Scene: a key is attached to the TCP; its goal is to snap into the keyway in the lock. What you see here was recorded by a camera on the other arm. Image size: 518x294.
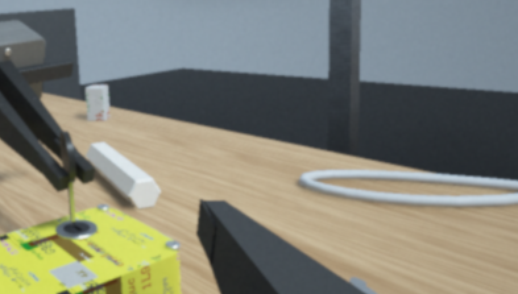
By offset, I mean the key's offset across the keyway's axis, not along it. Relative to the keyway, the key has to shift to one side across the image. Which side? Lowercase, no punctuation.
right

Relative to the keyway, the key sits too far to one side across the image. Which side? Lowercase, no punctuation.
left

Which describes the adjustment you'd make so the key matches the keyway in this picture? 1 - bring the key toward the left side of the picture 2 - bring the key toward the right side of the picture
2

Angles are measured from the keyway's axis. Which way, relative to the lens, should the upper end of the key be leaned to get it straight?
Away from the lens
